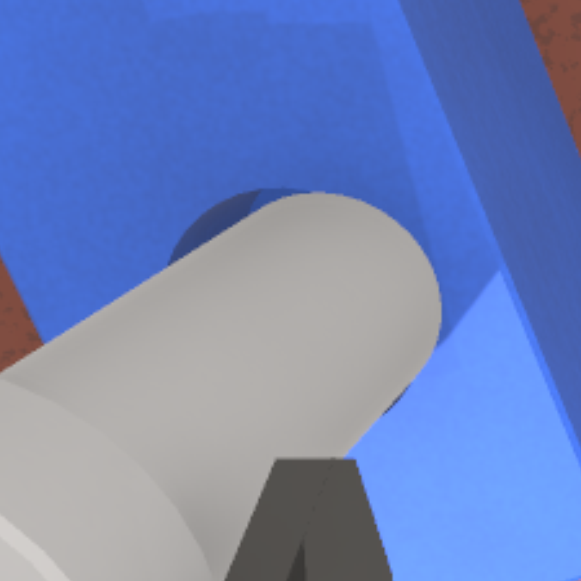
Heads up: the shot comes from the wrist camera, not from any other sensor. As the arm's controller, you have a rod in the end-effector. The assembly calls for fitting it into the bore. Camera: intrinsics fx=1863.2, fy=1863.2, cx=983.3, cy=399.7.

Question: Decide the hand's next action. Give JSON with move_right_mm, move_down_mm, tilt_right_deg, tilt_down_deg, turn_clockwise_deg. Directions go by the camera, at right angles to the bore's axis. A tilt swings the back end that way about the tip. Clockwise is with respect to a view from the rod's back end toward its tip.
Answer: {"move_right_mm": -4.3, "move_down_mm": 2.2, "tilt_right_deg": 0, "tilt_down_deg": -1, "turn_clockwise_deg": 0}
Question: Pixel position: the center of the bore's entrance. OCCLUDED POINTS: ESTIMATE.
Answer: (294, 316)
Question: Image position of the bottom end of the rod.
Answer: (337, 295)
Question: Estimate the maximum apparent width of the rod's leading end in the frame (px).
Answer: 178
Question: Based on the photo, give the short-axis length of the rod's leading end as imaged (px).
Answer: 157
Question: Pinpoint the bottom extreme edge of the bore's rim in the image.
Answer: (308, 439)
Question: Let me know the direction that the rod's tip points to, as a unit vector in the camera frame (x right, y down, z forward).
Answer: [-0.01, -0.32, 0.95]
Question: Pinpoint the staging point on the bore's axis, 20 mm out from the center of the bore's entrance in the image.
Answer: (200, 388)
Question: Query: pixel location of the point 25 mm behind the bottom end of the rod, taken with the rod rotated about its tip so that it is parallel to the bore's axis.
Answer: (221, 385)
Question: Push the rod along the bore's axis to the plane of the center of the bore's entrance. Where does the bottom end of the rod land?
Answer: (342, 290)
